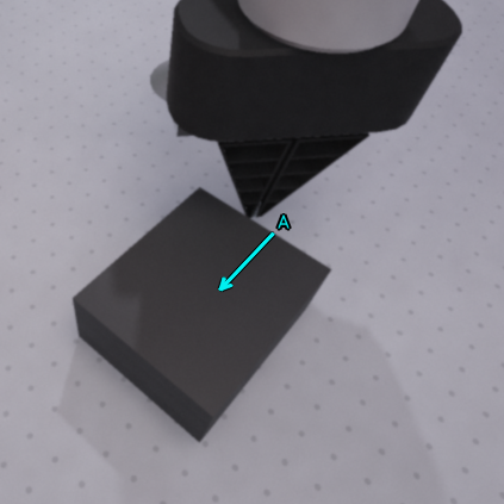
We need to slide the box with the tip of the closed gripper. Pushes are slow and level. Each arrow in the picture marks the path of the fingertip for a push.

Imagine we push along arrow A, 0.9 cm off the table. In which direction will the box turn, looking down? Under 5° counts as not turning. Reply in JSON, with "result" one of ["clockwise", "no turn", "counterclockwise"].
{"result": "no turn"}
